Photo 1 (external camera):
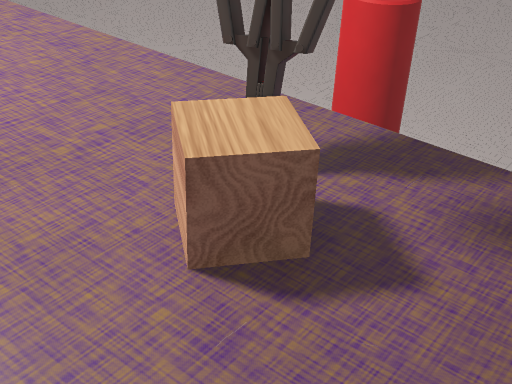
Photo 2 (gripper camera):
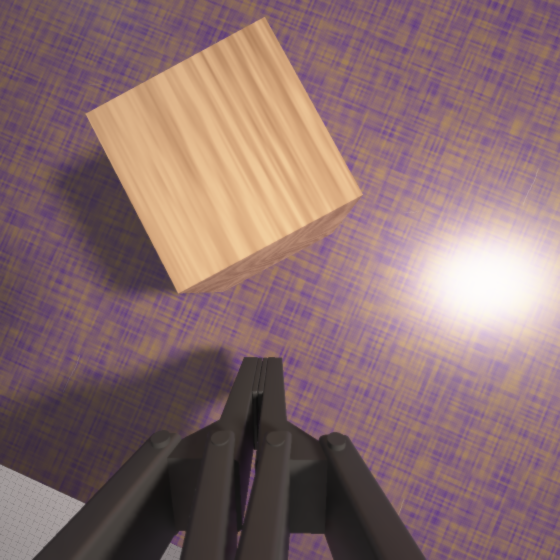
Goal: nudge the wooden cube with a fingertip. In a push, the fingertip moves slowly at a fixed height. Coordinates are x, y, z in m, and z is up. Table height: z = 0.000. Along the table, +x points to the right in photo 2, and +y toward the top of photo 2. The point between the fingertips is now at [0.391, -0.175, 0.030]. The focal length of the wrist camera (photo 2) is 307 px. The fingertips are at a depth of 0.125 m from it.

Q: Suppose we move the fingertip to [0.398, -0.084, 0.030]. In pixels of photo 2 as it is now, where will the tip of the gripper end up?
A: [280, 161]

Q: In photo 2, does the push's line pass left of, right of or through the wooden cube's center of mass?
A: Right of it

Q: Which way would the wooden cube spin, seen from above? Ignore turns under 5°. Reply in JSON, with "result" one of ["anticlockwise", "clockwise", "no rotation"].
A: {"result": "anticlockwise"}

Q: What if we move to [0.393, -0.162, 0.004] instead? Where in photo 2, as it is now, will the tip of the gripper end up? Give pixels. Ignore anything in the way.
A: [272, 339]

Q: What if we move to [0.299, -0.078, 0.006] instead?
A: [83, 172]

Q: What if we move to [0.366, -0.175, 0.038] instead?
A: [196, 388]

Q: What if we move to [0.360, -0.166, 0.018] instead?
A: [195, 353]

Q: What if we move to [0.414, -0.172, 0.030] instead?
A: [319, 374]

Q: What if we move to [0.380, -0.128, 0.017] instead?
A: [241, 270]

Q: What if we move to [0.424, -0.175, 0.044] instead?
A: [351, 395]
